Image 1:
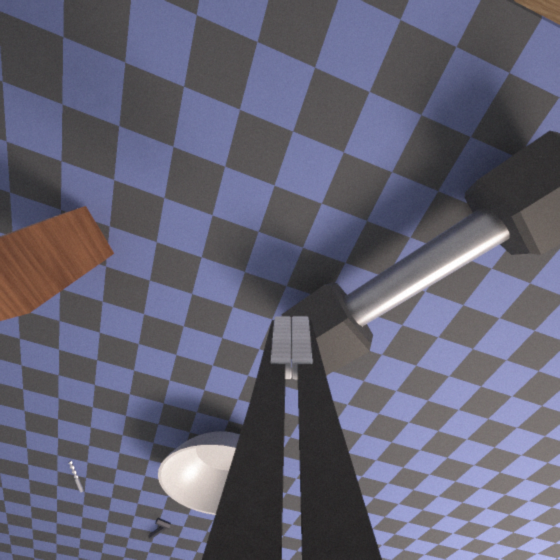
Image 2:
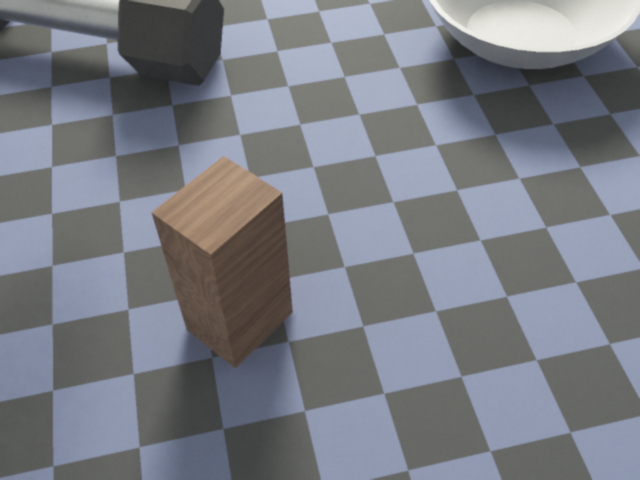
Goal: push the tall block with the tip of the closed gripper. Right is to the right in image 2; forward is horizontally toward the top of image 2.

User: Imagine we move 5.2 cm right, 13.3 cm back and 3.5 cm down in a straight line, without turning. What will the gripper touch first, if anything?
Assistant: The tall block
